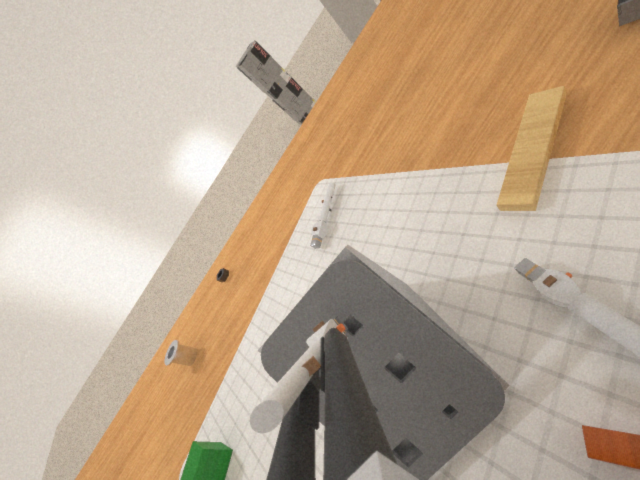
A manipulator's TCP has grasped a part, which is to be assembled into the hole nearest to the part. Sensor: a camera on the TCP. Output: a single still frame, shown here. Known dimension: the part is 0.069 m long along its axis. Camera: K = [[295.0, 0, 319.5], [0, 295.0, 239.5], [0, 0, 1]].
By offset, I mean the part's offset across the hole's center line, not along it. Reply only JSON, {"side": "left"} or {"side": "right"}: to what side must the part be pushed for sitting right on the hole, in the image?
{"side": "right"}
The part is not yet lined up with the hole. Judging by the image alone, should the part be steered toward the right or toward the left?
Toward the right
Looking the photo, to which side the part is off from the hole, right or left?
Left
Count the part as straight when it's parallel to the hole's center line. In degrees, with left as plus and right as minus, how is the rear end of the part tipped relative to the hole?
+7°
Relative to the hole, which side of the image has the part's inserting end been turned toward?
Right
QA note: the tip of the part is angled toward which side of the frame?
Right
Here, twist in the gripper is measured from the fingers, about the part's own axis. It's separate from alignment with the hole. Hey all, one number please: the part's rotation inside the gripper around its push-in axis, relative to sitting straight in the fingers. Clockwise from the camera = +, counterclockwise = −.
8°
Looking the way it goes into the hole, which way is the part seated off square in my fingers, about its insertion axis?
Clockwise
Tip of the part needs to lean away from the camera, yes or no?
No
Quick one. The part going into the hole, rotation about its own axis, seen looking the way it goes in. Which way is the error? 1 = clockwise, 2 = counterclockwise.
1
